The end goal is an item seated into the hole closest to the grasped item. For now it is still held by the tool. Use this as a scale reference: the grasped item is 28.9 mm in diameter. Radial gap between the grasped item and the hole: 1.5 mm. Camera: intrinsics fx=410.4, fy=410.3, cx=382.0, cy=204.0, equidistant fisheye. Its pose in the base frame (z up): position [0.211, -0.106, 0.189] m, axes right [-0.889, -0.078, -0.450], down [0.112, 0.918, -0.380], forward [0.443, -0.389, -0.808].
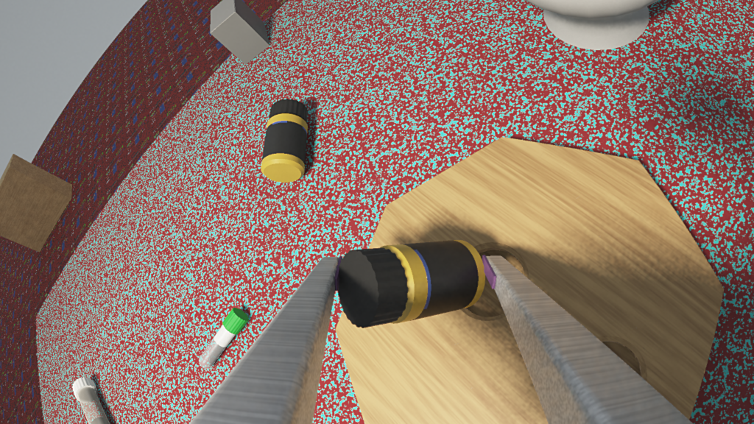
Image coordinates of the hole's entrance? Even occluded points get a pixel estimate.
[489, 280]
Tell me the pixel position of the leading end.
[462, 273]
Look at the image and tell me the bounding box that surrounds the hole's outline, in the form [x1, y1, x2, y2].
[455, 246, 524, 316]
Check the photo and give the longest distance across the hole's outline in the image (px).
72
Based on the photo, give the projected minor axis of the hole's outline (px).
67
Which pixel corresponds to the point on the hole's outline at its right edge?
[524, 275]
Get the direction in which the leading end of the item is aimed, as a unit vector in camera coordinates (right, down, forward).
[0.82, 0.00, 0.57]
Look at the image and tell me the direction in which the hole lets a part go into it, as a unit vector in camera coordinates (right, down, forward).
[0.45, 0.38, 0.81]
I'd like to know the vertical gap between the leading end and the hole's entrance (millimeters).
12.7
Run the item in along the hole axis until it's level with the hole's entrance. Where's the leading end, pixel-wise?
[470, 280]
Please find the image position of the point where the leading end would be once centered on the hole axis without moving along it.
[482, 274]
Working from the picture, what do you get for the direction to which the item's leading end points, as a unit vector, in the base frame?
[-0.47, -0.29, -0.83]
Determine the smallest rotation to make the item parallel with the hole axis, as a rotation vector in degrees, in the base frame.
[17, -29, 0]
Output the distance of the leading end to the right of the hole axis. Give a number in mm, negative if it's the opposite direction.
-8.6
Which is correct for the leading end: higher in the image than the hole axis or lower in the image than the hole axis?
higher
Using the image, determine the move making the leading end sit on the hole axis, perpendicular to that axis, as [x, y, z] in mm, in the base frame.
[-8.8, 0.8, 0.0]
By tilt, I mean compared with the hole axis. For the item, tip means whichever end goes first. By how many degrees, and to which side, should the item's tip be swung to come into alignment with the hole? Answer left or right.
30 degrees, left
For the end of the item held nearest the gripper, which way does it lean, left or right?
left
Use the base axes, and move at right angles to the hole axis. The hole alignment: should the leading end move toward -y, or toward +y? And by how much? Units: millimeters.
0.8 mm +y
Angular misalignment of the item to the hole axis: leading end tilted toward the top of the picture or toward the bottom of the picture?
up
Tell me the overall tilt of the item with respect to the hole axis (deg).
34
